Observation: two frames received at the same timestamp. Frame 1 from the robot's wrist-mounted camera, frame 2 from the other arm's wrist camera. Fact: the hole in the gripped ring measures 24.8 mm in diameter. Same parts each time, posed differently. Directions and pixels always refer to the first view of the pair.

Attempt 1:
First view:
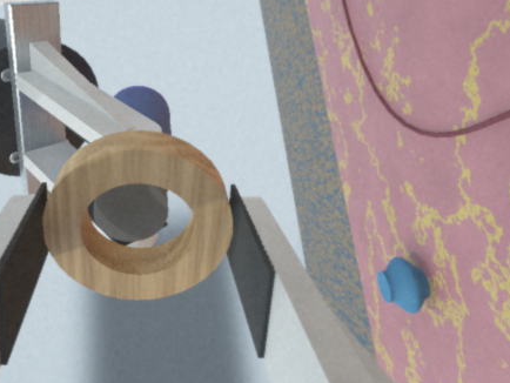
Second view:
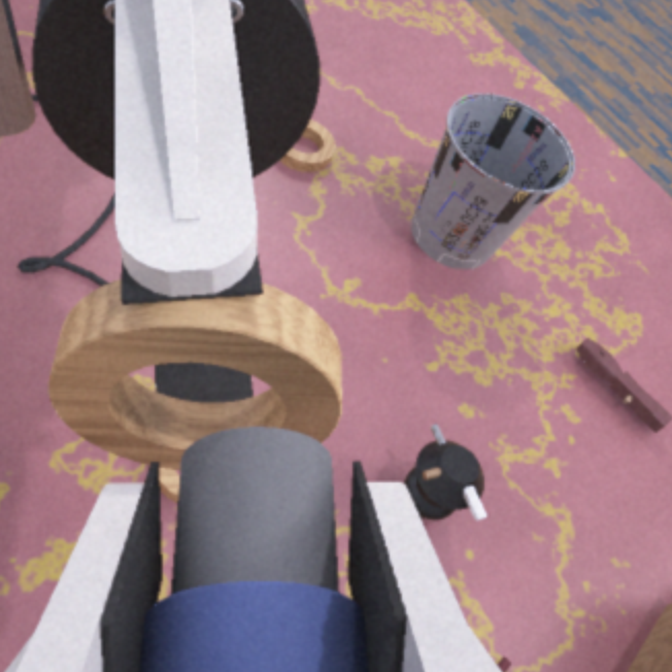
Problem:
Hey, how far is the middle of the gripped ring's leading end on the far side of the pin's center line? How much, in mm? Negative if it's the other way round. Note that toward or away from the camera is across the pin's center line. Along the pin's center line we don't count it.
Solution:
-8.5

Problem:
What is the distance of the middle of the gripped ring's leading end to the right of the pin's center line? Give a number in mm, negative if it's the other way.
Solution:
2.3

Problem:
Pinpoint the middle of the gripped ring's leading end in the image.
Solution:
x=140, y=206

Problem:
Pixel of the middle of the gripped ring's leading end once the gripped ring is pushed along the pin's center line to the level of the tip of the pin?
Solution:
x=141, y=184

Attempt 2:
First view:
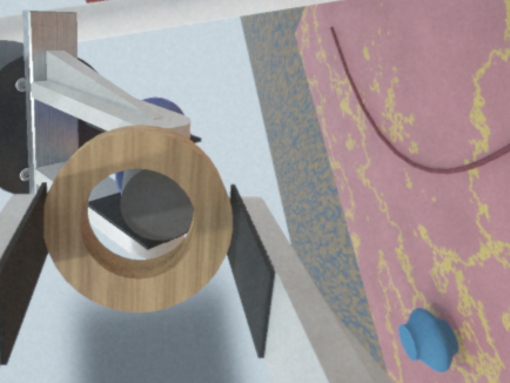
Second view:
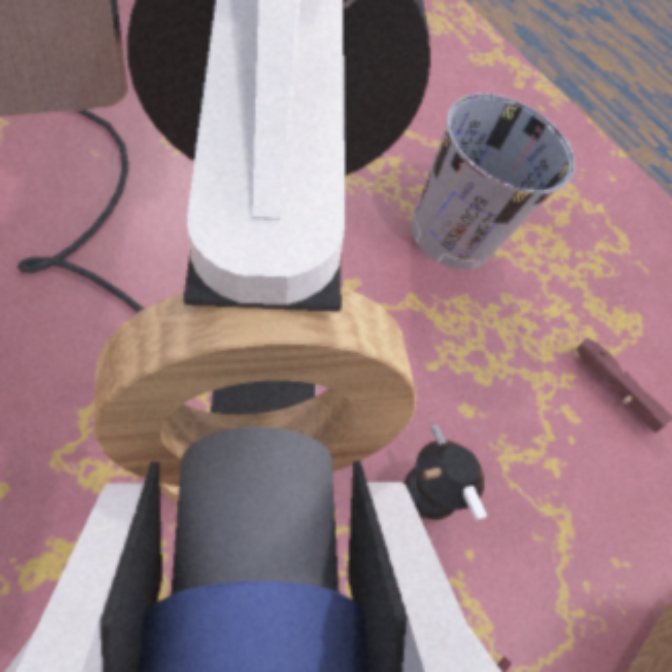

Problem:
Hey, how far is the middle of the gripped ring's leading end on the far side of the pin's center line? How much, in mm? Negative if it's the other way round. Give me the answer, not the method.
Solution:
0.1

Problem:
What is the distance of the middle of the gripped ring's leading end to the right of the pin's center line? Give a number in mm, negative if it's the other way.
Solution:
-4.8

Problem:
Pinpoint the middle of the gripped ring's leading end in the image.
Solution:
x=141, y=209

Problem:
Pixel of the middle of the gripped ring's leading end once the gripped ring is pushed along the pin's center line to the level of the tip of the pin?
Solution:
x=141, y=204

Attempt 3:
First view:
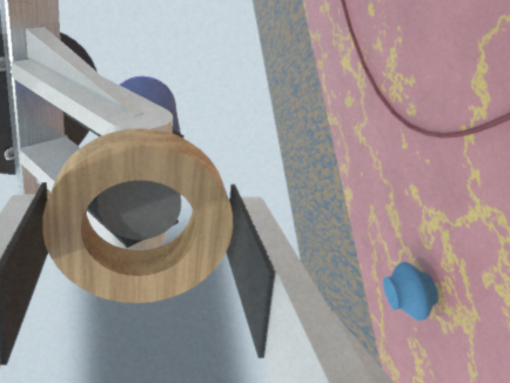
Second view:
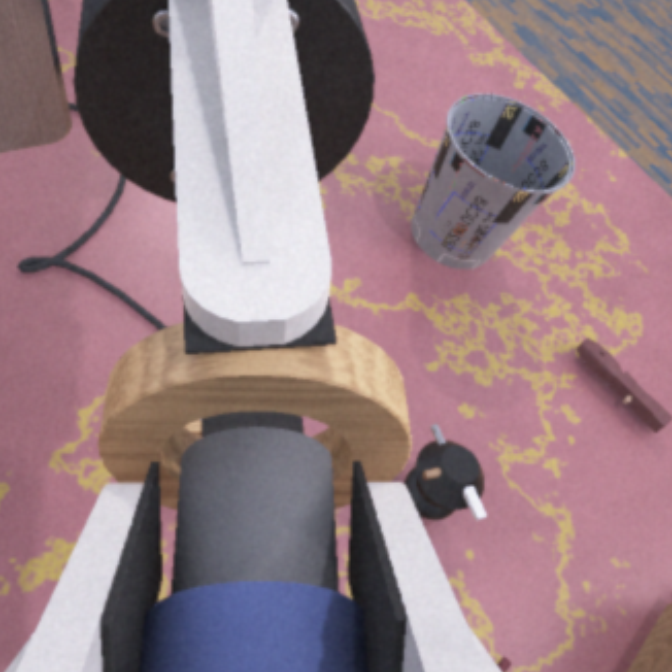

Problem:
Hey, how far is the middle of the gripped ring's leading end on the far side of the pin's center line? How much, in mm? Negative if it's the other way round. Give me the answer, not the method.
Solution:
0.0

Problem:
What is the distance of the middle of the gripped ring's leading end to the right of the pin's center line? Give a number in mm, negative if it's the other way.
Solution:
0.0

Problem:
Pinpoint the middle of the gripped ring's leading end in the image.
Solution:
x=140, y=207

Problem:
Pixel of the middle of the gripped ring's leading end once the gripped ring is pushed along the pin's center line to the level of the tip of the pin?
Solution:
x=140, y=205

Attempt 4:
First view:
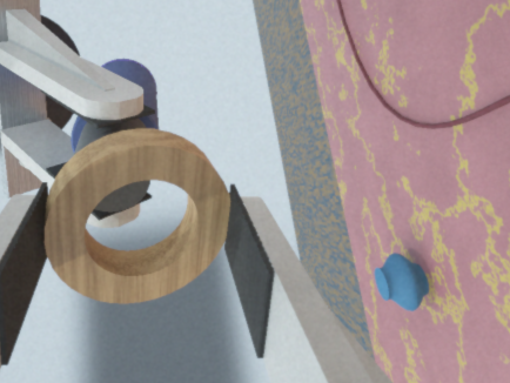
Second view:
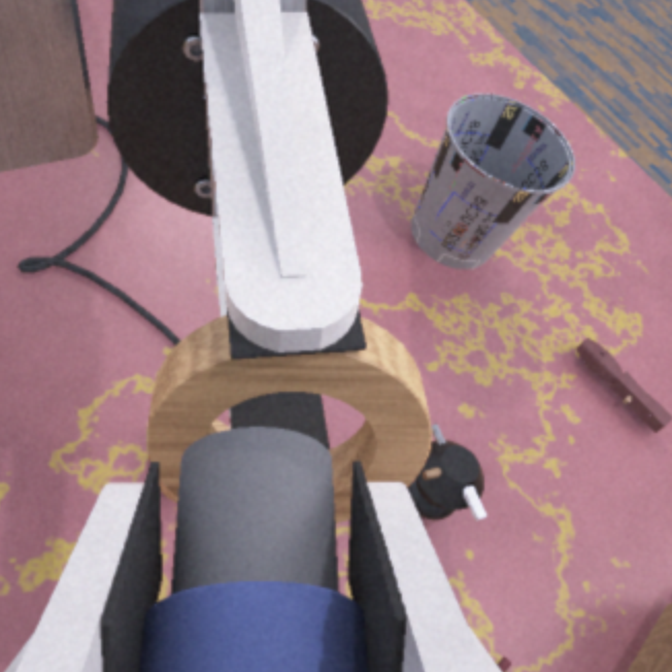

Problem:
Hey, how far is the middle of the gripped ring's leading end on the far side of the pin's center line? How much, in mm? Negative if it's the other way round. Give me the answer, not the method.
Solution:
4.2

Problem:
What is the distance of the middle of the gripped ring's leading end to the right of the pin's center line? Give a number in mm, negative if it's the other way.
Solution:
6.9

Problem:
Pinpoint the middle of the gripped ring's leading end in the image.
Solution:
x=136, y=207

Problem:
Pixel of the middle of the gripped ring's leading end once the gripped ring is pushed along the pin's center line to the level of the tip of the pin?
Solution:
x=137, y=194

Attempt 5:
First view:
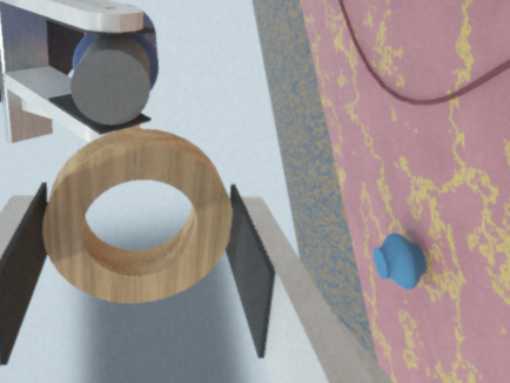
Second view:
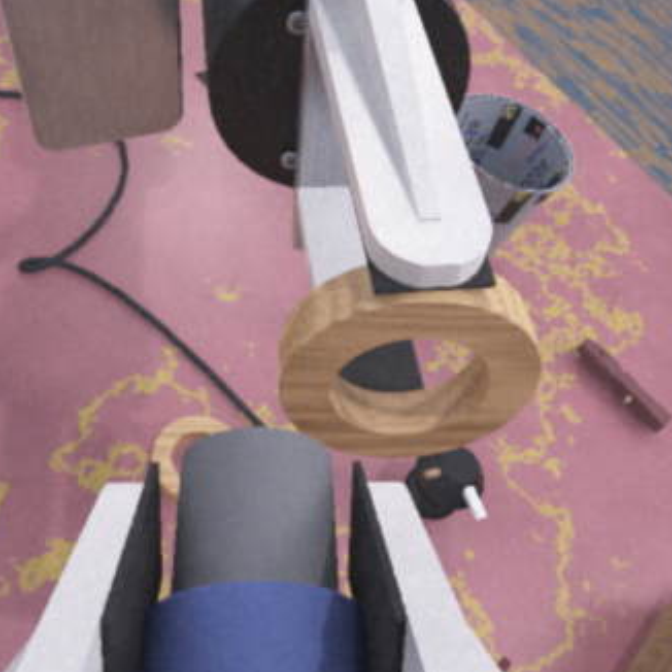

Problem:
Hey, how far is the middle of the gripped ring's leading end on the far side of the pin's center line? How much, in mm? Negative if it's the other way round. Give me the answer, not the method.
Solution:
22.7

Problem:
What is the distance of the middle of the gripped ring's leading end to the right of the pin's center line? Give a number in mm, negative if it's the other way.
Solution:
9.9

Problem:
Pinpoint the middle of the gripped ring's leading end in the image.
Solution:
x=138, y=207

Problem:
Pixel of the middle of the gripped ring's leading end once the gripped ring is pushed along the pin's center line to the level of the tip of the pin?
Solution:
x=139, y=171

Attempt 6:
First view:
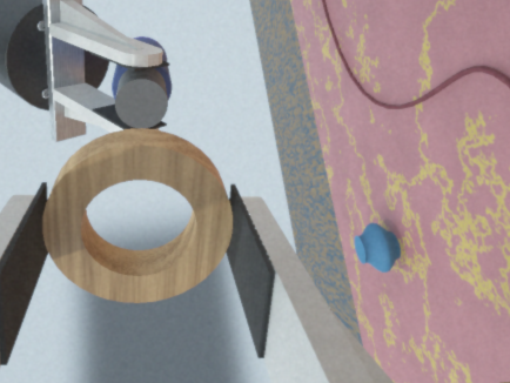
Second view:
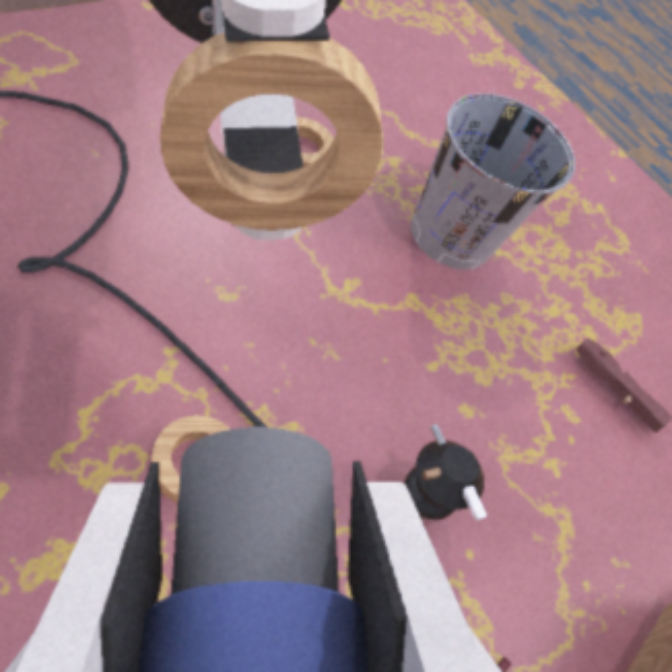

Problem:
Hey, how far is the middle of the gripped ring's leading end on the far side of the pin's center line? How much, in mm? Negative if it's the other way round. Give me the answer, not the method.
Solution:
2.3

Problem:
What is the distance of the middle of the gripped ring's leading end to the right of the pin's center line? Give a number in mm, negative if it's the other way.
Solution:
0.2

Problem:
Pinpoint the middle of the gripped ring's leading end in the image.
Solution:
x=140, y=207

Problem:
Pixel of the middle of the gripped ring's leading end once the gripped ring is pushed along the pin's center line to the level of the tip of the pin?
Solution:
x=141, y=110
